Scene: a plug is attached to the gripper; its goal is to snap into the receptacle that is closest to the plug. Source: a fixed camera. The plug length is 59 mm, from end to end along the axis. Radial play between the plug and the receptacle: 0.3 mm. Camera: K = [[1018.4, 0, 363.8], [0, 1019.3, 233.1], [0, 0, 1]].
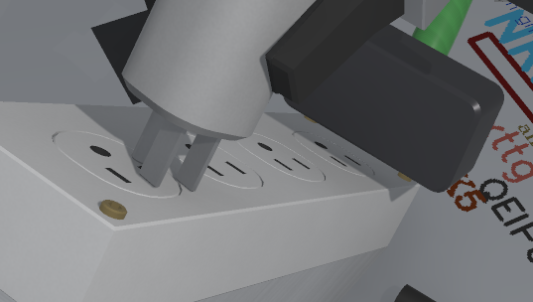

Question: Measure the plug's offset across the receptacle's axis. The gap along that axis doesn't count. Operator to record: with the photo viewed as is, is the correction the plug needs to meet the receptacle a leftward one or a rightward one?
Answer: Leftward

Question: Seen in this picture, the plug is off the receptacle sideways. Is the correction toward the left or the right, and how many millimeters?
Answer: Toward the left, 9 mm

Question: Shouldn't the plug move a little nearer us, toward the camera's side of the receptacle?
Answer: Yes

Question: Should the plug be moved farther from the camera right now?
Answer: No
